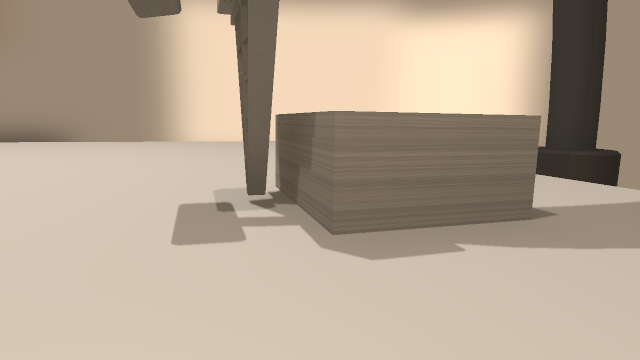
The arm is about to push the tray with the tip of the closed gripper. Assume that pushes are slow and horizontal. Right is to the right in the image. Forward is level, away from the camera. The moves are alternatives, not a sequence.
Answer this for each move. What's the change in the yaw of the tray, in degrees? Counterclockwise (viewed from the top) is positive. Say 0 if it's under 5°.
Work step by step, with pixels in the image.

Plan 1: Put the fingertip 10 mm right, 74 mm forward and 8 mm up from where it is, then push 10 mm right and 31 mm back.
Center of mass: (380, 168)
Path: (285, 165) to (295, 170)
Looking along the push, its line passes 41 mm right of the center of mass.
Pushing on the right turns it counterclockwise.
Answer: 11

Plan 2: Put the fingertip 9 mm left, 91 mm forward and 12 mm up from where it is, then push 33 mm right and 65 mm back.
Center of mass: (380, 168)
Path: (263, 158) to (300, 168)
Looking along the push, its line passes 36 mm right of the center of mass.
Pushing on the right turns it counterclockwise.
Answer: 15

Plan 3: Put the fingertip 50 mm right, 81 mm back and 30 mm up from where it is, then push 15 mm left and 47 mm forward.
Center of mass: (380, 168)
Path: (358, 153) to (317, 145)
Looking along the push, its line passes 49 mm left of the center of mass.
Pushing on the left turns it clockwise.
Answer: -17
